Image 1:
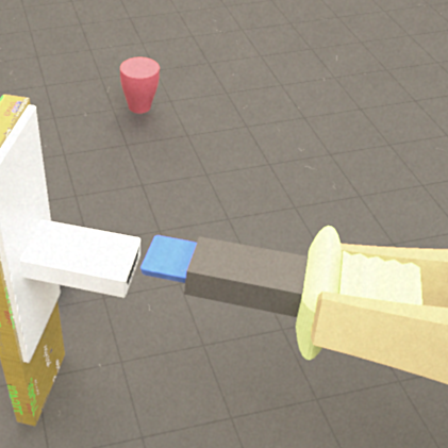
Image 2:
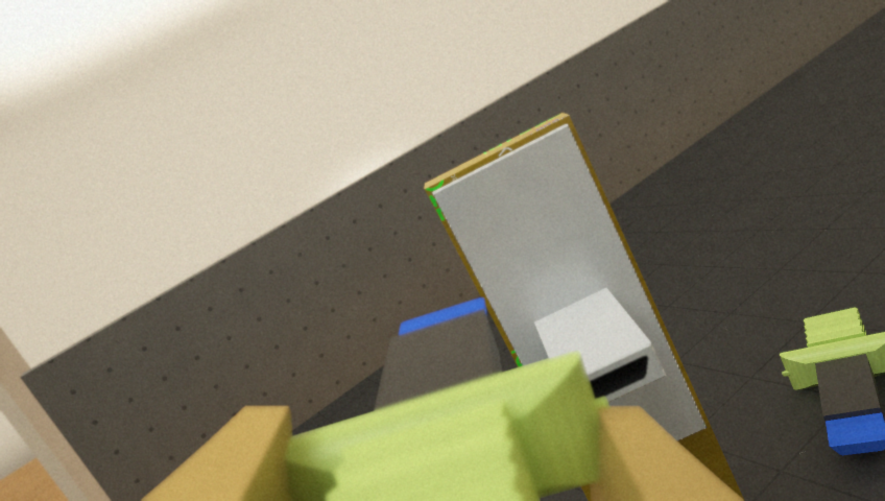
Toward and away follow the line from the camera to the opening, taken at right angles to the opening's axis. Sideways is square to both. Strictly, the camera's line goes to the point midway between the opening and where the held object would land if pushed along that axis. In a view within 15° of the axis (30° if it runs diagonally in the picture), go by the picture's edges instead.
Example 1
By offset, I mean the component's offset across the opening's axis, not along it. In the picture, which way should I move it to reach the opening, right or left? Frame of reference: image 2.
right
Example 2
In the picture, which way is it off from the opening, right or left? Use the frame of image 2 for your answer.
left
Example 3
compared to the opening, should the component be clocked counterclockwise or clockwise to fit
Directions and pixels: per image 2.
counterclockwise
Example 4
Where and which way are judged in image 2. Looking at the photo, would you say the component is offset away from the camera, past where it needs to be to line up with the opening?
No
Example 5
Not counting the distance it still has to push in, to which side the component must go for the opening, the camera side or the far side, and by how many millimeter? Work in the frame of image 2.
To the far side, 32.7 mm.
